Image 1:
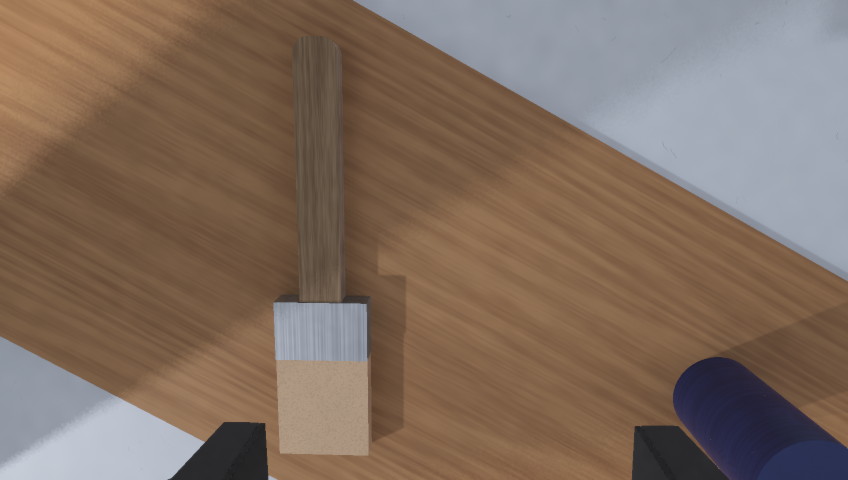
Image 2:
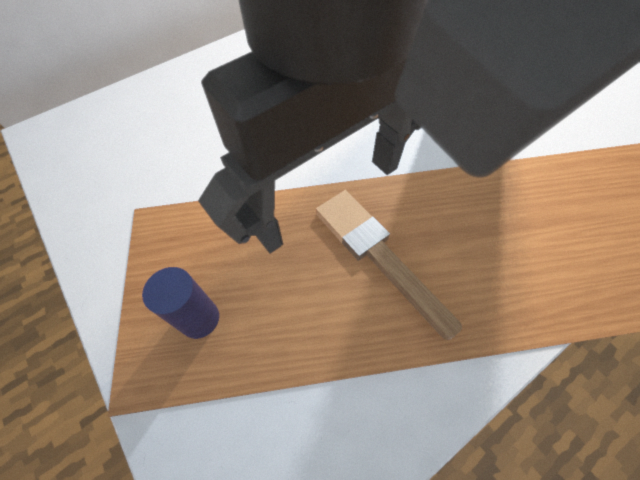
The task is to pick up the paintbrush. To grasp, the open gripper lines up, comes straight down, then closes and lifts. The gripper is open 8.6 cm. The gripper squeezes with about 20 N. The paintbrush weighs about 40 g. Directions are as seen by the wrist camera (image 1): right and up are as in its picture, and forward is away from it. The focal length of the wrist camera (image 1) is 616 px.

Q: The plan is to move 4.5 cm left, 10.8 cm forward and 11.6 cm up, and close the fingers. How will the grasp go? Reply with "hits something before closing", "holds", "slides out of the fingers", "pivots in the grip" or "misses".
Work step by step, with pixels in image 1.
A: Open fingertips: (225, 81) and (433, 79)
Their height above the table: 0.8 cm
Way in: clear.
The fingers overlap it by 0.4 cm from their tips.
Width at the pads: 1.8 cm
Once gripped, the pads press on it head-on.
Weight: about 40 g
Center of mass: (322, 291), 9.0 cm horizontally from the middle of where it's gripped
The pads can hold that.
Answer: holds
